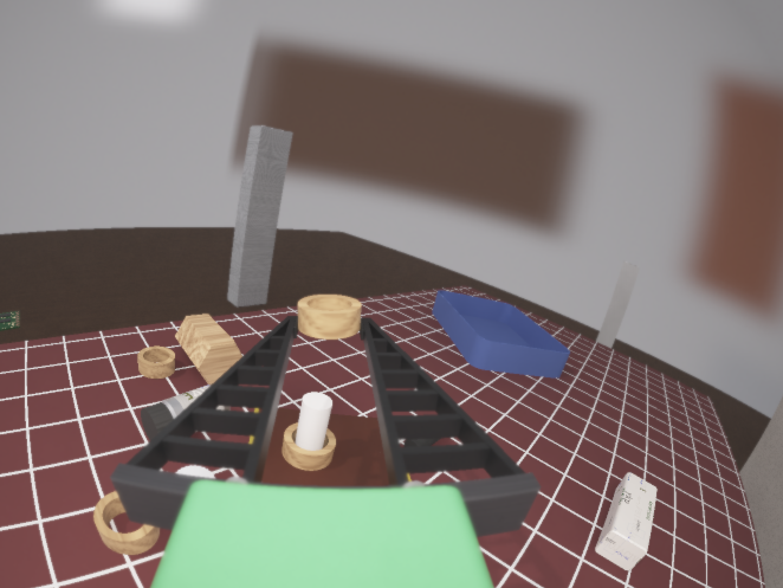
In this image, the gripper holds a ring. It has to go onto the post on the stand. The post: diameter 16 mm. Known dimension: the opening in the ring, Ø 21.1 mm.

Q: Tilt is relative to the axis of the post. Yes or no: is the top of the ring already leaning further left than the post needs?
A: yes
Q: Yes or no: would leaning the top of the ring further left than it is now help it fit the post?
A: no
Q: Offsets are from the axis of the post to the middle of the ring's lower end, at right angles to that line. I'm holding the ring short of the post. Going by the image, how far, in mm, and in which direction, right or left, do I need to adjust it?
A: 1.5 mm, right
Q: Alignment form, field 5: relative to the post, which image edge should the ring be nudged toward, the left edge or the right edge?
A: Right edge
